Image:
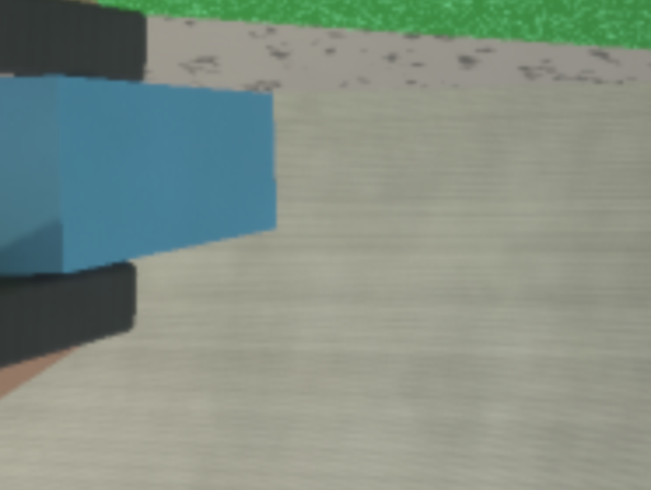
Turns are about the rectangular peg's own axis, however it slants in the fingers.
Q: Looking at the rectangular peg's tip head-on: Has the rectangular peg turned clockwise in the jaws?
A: Yes
